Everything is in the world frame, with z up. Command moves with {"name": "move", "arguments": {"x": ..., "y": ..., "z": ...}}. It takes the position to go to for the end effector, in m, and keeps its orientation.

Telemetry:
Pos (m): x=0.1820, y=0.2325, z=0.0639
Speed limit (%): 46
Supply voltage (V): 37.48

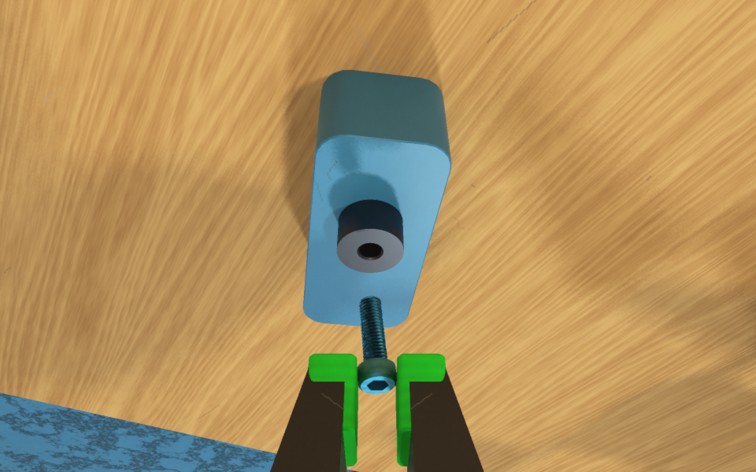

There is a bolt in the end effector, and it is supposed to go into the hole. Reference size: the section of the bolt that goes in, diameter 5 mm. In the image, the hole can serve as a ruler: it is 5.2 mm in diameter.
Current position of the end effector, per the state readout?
x=0.1820, y=0.2325, z=0.0639
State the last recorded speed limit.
46%
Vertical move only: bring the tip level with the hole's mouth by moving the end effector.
{"name": "move", "arguments": {"x": 0.1820, "y": 0.2325, "z": 0.0509}}
